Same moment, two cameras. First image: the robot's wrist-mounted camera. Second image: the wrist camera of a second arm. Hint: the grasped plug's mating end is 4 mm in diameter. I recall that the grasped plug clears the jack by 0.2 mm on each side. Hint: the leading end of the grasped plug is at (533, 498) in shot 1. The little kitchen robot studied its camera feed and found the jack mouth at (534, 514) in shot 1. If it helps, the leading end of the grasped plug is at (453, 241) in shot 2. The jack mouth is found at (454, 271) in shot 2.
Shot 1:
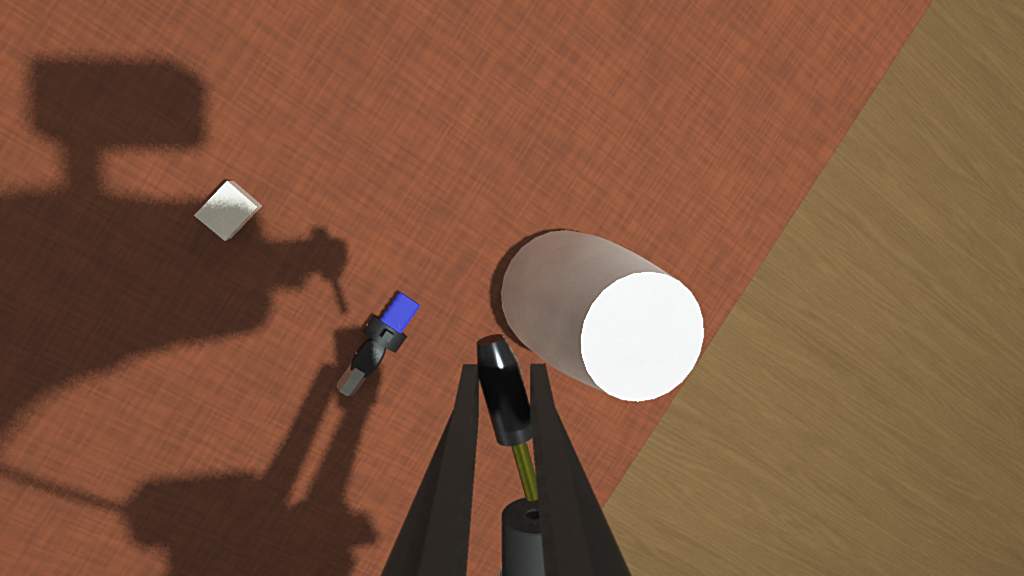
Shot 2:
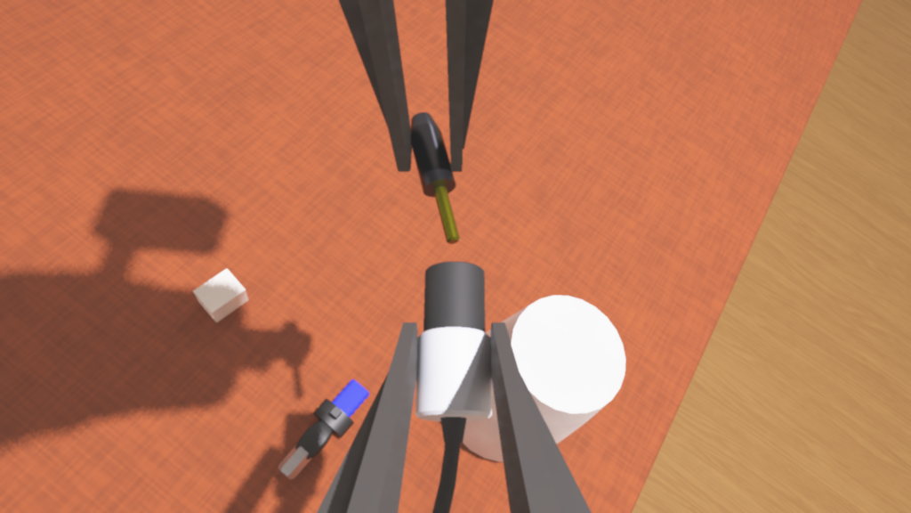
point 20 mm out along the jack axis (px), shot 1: (534, 445)
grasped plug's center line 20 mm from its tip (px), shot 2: (438, 182)
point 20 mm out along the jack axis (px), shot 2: (455, 209)
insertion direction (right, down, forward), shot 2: [-0.01, 0.93, -0.37]
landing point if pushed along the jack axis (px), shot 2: (453, 266)
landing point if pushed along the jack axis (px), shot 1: (533, 524)
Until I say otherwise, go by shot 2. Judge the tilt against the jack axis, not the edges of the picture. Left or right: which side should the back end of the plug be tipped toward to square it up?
Right
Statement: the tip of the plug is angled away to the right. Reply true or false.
true
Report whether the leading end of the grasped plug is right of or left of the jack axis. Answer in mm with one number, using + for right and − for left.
0
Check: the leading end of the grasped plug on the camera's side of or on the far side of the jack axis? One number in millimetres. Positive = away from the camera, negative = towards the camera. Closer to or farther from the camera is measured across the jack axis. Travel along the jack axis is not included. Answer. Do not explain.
-4
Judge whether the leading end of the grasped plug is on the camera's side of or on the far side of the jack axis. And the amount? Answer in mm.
4 mm to the camera's side
